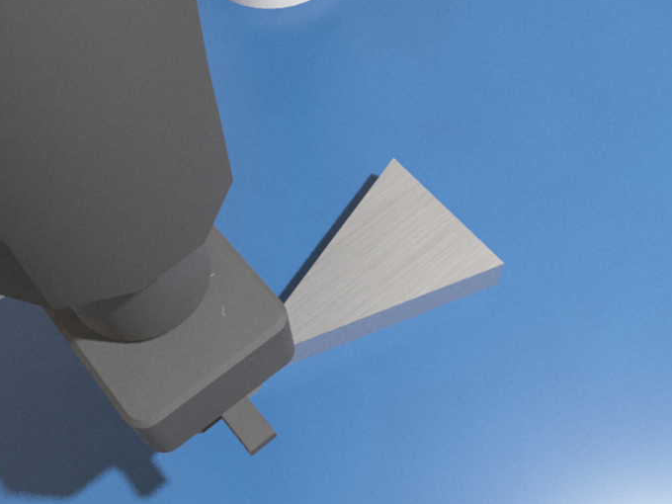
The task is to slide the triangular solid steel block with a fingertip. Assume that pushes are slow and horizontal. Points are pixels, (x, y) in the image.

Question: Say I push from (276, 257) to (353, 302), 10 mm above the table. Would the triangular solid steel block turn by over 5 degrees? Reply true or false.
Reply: true
